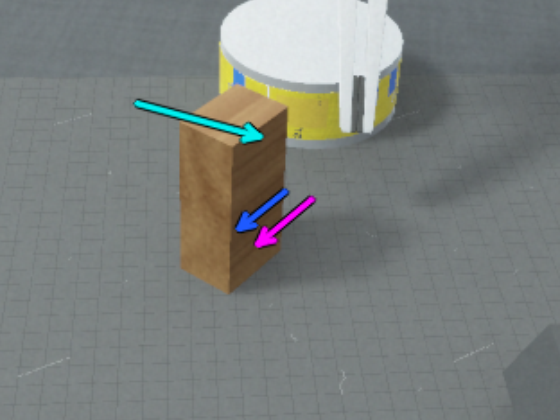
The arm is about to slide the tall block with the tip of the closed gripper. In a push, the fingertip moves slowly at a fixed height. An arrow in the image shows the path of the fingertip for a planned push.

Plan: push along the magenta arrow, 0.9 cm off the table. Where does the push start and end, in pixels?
From (311, 199) to (258, 243)

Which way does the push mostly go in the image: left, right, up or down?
left

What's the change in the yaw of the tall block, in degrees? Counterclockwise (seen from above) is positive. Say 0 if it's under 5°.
-20
